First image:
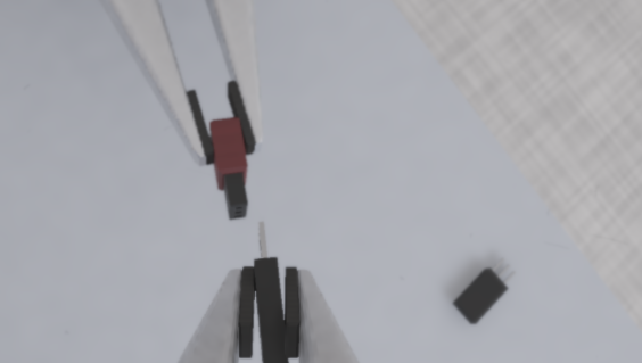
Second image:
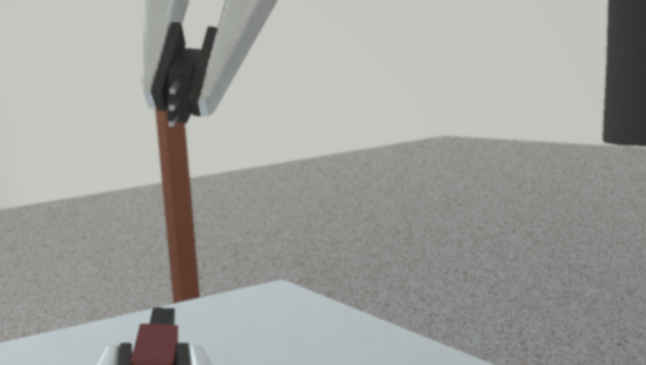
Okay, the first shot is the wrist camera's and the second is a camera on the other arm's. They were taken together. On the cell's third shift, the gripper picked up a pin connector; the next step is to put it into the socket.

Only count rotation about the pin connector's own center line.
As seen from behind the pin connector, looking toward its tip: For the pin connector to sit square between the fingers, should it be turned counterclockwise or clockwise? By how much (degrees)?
Counterclockwise, 0.8°
